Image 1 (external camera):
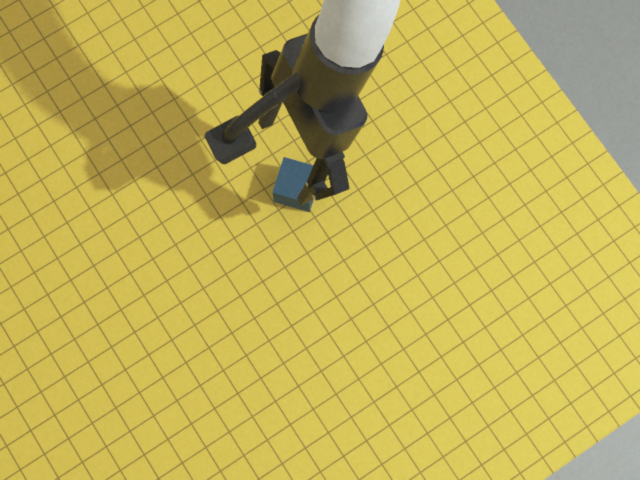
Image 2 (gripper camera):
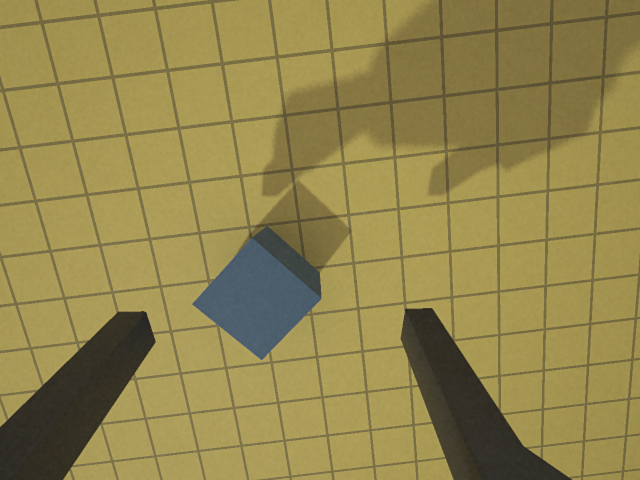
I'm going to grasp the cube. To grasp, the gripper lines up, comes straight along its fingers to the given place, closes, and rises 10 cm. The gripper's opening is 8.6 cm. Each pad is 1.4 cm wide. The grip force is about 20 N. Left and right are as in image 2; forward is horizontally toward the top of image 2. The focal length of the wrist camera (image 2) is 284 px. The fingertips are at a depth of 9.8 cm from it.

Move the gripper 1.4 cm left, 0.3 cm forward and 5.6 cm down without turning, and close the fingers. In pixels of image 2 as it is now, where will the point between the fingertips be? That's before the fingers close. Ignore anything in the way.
(264, 272)

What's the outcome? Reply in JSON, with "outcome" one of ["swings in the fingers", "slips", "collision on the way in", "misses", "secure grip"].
{"outcome": "secure grip"}

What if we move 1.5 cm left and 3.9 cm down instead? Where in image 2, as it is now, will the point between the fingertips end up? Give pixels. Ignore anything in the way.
(257, 287)

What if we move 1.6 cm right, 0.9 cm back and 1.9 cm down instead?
(322, 323)
